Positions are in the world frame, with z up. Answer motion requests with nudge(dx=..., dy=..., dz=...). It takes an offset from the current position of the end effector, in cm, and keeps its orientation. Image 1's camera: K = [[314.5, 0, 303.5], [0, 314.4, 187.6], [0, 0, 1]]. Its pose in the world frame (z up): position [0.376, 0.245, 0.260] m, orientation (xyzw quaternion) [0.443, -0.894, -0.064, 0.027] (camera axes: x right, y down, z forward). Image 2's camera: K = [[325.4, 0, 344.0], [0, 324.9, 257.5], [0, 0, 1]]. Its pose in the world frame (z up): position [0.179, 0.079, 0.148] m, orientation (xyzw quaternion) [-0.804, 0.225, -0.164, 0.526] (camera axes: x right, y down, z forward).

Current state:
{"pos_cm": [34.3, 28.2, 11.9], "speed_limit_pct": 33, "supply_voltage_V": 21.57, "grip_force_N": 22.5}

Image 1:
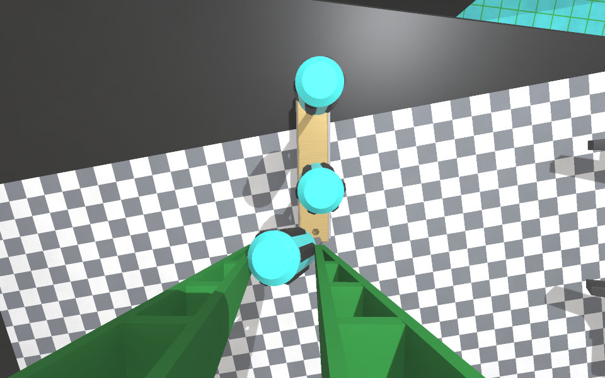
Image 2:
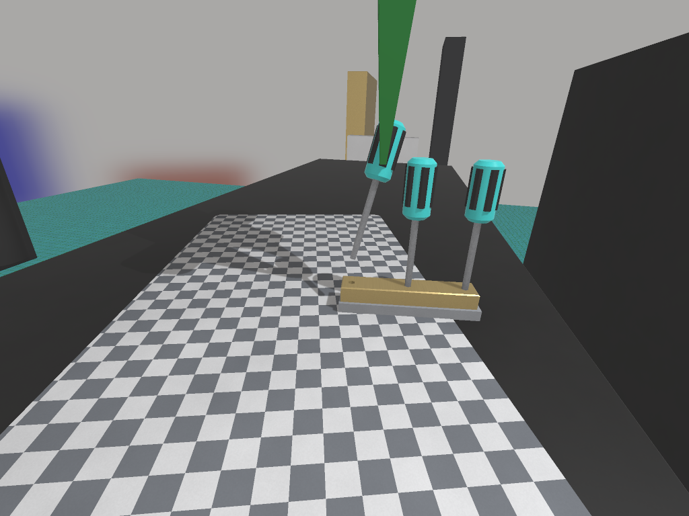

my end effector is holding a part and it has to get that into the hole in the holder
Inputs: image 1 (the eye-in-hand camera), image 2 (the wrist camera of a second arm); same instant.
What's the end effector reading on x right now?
34.3 cm

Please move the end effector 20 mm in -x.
nudge(dx=-2.0, dy=0.0, dz=0.0)
